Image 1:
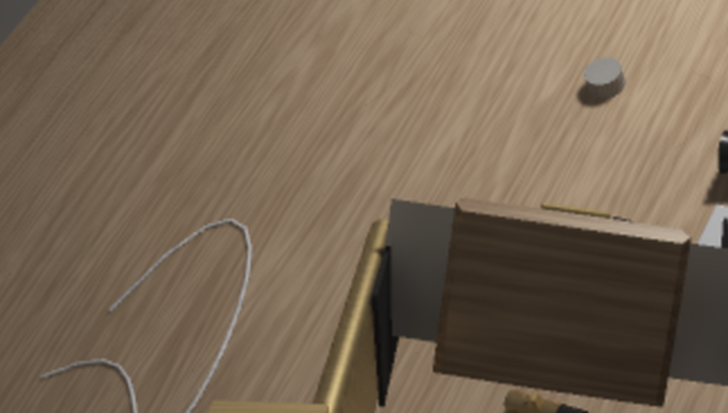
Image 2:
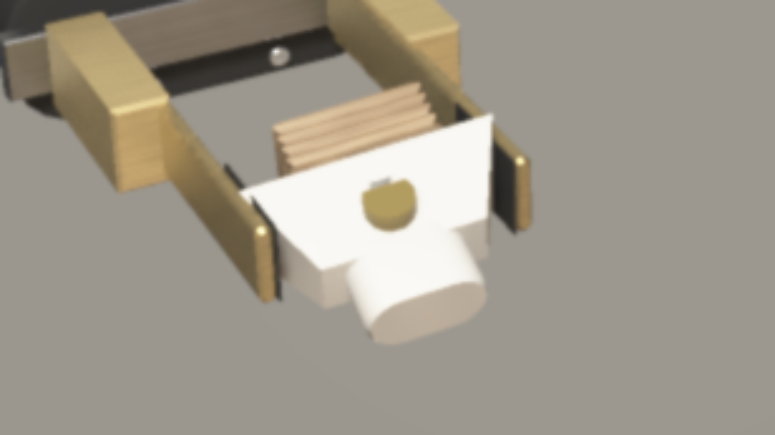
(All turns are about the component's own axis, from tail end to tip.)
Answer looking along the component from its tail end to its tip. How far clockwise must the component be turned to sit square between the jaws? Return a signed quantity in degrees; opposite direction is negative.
-8

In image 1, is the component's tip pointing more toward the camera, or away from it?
Away

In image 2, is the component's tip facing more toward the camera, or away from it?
Toward

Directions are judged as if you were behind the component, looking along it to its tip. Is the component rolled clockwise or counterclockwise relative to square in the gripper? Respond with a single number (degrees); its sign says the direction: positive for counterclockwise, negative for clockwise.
-8
